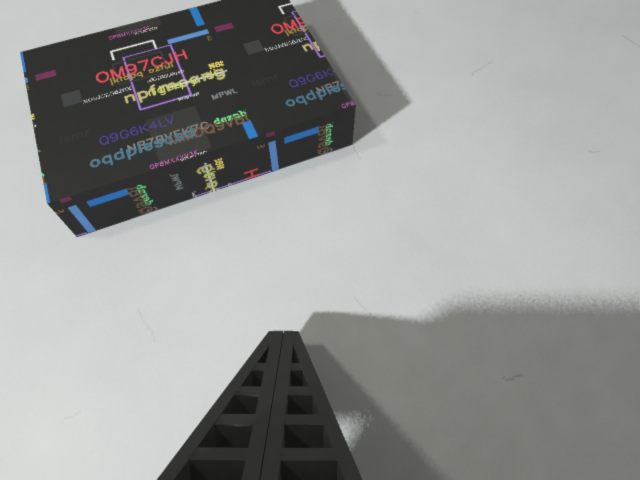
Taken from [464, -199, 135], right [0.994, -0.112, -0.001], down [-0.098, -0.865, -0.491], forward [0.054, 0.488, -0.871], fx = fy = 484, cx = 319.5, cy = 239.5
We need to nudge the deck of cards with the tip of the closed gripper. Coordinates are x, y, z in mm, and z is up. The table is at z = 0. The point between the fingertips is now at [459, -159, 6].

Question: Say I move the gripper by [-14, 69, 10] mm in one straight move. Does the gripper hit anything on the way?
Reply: Yes
